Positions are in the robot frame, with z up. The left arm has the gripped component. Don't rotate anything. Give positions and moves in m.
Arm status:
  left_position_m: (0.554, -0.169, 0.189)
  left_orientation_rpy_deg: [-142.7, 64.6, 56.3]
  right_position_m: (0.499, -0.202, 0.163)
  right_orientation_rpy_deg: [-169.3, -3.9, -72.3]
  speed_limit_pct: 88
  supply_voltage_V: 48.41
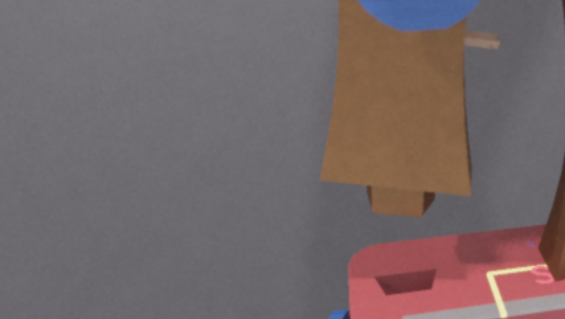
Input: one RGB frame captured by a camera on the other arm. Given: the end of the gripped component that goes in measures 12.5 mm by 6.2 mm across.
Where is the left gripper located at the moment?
(0.554, -0.169, 0.189)
